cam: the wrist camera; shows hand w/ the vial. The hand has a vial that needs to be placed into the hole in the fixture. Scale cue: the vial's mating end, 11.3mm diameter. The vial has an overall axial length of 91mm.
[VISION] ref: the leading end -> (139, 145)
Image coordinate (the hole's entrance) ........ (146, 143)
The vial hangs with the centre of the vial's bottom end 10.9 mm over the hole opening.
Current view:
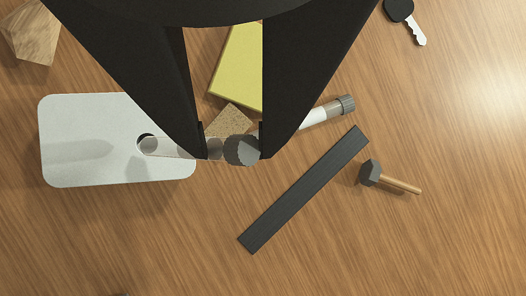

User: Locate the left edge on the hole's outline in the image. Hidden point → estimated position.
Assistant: (136, 143)
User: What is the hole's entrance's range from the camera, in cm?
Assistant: 27.1 cm
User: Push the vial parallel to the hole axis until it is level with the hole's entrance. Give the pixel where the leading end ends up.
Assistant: (140, 144)
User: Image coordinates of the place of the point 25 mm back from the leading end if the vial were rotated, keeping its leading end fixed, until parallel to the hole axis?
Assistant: (137, 148)
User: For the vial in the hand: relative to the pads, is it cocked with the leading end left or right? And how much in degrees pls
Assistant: 46° left
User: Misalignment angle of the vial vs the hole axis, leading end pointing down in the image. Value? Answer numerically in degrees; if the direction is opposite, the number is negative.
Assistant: +1
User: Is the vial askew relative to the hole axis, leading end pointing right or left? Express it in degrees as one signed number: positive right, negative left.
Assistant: -33
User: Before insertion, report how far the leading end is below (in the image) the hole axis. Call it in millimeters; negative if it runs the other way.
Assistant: +0.4
